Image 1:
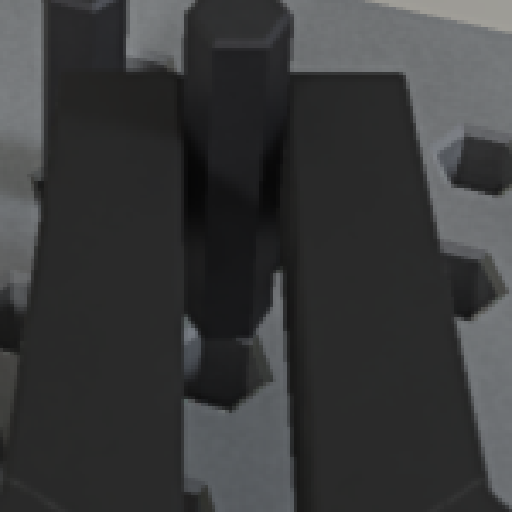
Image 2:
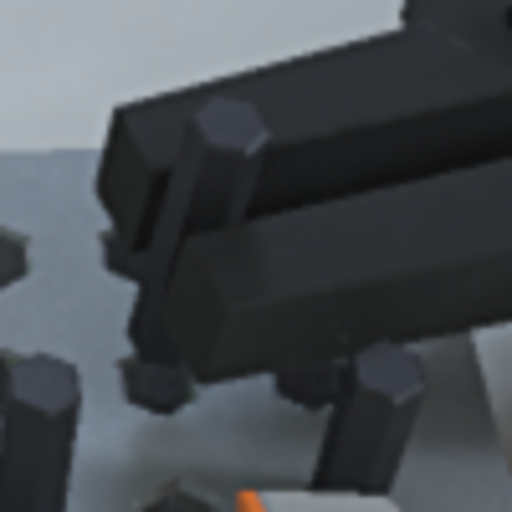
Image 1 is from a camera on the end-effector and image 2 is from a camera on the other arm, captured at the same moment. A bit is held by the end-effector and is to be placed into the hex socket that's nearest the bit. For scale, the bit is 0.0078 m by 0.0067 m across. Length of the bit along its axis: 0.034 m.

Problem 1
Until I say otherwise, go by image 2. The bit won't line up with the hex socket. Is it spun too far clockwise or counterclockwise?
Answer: It's spun 17° too far counterclockwise.
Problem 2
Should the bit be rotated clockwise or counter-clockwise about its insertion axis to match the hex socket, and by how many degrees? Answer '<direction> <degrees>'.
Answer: clockwise 17
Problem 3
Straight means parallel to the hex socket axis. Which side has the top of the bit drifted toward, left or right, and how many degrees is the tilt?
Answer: Right, 4°
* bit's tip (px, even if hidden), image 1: (225, 310)
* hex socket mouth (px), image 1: (215, 364)
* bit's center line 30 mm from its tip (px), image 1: (237, 54)
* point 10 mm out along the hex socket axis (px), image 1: (222, 285)
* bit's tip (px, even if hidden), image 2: (161, 342)
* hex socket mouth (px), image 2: (160, 380)
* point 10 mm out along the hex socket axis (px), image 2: (171, 323)
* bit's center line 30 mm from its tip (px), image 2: (220, 154)
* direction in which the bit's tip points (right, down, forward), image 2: [-0.08, 0.58, 0.81]
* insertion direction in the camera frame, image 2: [-0.01, 0.60, 0.80]
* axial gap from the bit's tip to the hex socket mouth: 6.4 mm
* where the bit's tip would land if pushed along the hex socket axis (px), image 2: (154, 378)
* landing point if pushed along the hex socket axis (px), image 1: (220, 359)
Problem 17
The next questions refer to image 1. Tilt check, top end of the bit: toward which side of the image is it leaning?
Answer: Left
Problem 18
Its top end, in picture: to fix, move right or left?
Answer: right
